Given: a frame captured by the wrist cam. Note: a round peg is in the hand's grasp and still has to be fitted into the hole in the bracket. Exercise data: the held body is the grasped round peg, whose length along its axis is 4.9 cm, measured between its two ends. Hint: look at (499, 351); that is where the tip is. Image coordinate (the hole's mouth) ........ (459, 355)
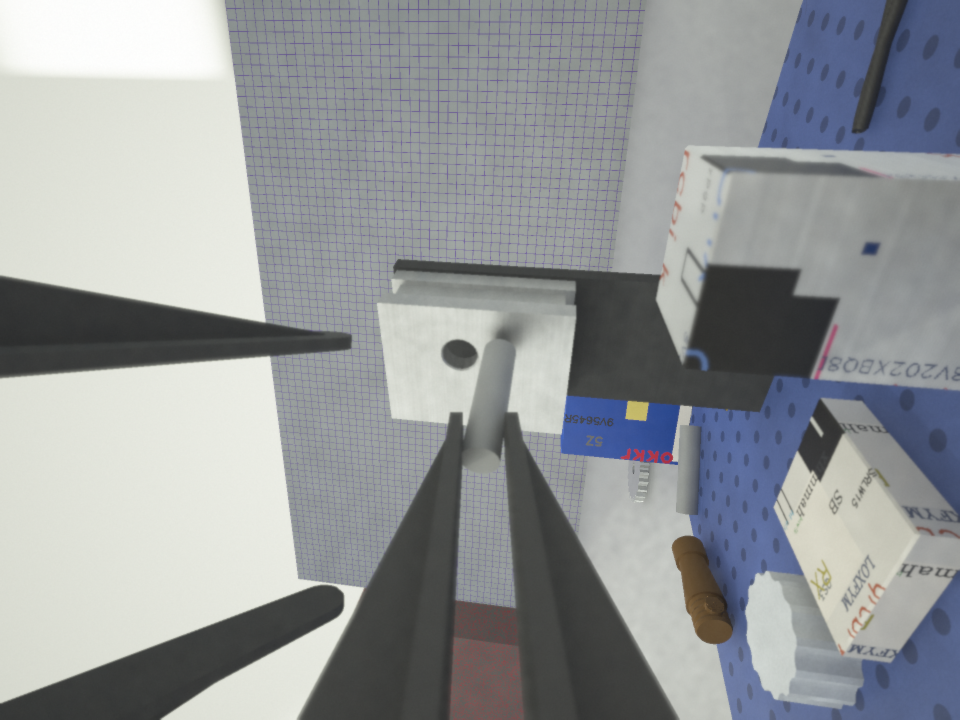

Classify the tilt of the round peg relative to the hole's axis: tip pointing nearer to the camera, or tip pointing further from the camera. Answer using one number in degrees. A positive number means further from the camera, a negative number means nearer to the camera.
-5

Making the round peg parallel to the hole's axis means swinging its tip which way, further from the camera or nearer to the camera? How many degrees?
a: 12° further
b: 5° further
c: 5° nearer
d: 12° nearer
b

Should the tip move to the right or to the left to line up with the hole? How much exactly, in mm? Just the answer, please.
left, 13.8 mm

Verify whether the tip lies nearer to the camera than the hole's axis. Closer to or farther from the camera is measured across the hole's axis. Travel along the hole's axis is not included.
yes

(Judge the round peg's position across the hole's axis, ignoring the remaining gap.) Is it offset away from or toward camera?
Toward
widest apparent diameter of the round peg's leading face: 32 px
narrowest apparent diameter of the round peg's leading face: 25 px
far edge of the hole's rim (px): (456, 369)
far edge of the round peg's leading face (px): (496, 363)
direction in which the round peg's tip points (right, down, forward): [0.15, -0.64, 0.75]
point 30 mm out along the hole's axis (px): (443, 407)

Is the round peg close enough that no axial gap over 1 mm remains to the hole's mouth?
no
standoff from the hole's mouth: 4.5 mm
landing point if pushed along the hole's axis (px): (501, 344)
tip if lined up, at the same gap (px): (457, 362)
